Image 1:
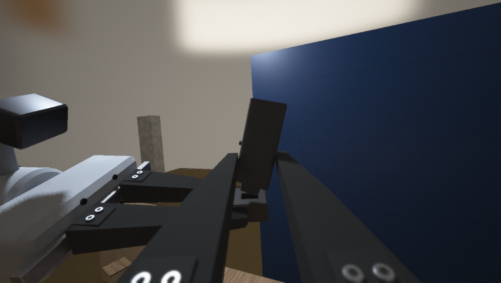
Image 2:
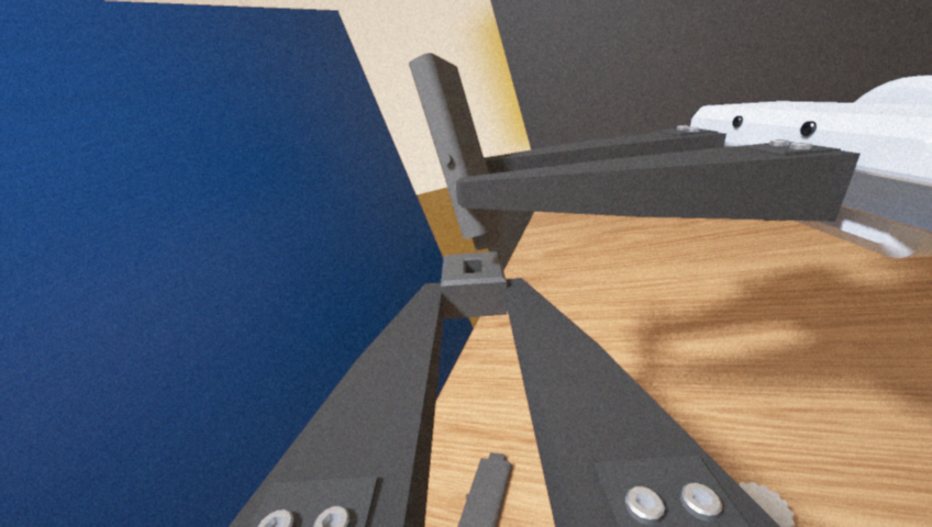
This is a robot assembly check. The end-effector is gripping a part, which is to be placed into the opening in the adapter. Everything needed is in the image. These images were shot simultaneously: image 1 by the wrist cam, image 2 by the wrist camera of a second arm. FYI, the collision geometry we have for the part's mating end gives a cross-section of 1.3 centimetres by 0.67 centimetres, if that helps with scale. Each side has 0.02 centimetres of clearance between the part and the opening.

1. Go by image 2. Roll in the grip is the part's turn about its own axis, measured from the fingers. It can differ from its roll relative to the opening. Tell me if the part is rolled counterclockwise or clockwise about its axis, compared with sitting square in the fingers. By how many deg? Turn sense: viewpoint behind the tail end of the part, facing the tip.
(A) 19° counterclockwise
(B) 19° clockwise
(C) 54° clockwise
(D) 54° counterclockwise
B

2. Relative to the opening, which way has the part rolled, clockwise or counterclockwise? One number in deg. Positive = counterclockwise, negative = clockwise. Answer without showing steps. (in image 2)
-20

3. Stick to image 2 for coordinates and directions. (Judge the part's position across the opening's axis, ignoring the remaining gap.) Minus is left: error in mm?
6.6 mm

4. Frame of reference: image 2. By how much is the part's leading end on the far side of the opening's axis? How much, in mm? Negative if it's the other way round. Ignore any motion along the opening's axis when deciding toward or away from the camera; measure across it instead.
+0.5

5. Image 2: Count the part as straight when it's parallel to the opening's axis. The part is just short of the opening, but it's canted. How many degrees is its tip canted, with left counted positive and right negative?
-14°

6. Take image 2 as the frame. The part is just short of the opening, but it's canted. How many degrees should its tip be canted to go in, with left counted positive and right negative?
+14°

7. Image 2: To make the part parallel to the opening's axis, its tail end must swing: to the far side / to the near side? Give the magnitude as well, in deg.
14° to the near side
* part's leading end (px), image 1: [249, 192]
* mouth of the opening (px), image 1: [250, 195]
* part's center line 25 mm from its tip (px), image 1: [256, 160]
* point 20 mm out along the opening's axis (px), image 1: [248, 173]
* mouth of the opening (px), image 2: [473, 265]
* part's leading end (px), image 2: [489, 245]
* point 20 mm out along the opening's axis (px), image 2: [470, 217]
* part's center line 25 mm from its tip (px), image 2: [470, 183]
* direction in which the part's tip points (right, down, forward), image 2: [0.29, 0.94, 0.18]
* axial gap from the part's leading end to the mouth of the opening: 7.9 mm
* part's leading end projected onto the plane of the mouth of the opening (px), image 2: [489, 263]
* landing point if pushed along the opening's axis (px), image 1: [250, 200]
